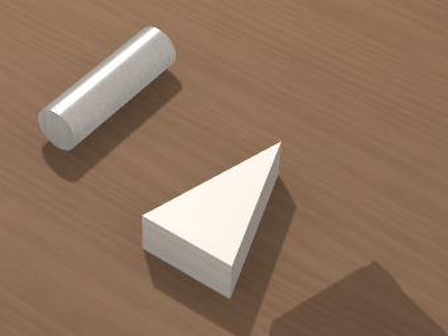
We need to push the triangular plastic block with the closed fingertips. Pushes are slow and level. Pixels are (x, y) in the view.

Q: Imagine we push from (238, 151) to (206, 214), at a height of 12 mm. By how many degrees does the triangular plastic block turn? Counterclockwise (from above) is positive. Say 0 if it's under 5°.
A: 0
